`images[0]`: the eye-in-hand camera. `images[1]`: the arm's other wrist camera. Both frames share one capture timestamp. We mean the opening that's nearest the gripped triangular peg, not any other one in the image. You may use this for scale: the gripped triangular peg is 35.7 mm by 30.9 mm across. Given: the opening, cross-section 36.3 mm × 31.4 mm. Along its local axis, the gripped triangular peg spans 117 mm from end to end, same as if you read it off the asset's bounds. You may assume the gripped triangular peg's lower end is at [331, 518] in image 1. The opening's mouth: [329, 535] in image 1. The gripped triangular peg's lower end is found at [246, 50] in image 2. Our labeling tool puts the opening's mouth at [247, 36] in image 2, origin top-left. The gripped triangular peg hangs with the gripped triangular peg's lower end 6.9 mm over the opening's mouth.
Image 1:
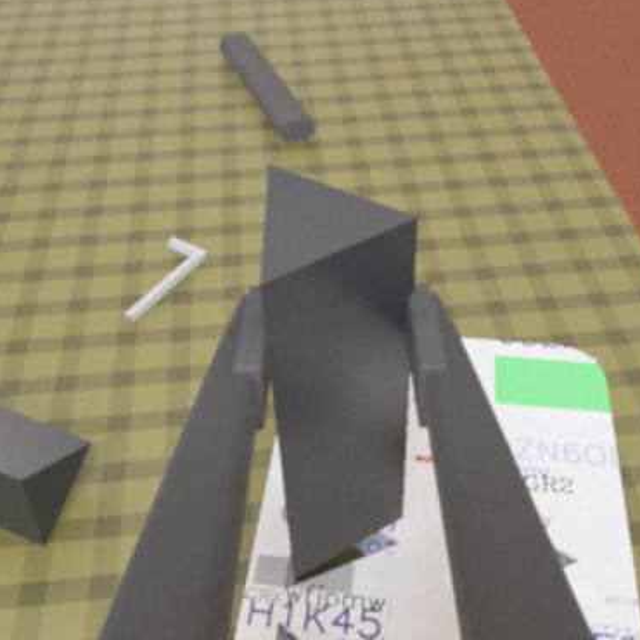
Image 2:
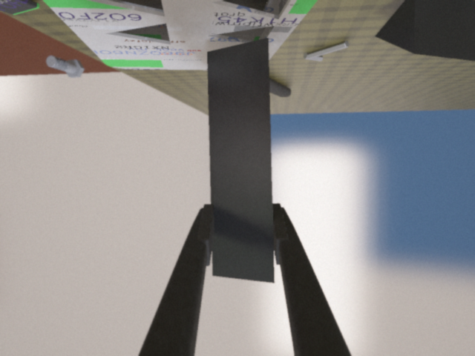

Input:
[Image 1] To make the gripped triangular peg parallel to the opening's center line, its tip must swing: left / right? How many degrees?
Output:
1° left

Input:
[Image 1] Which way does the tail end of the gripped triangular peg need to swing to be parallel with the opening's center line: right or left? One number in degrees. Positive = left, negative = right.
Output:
-1

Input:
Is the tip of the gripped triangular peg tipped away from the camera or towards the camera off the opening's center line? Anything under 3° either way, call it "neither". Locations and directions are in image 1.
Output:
away

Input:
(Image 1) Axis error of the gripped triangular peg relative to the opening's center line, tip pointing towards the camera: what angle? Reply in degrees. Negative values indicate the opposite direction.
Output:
-4

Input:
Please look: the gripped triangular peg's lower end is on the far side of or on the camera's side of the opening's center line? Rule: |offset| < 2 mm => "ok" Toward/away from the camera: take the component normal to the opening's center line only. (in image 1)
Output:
ok

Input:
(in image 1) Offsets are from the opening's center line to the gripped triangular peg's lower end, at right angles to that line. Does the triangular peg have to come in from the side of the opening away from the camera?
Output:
Yes

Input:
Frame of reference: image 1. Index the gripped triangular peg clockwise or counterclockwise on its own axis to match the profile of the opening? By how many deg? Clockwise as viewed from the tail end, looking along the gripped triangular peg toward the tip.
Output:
7° clockwise
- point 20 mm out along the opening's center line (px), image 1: [328, 494]
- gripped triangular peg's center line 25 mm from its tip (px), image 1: [328, 470]
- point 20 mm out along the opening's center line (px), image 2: [248, 75]
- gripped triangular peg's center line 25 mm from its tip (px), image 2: [247, 98]
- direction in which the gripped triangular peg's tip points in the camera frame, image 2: [-0.02, -1.00, 0.01]
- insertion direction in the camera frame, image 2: [-0.01, -1.00, -0.06]
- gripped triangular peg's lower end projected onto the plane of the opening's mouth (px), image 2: [246, 37]
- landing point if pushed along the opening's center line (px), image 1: [331, 532]

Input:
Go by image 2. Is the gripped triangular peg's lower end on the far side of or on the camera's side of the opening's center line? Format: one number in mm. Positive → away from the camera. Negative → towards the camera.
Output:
1.0

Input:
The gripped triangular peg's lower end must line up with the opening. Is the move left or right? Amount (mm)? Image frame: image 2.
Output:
0.7 mm right
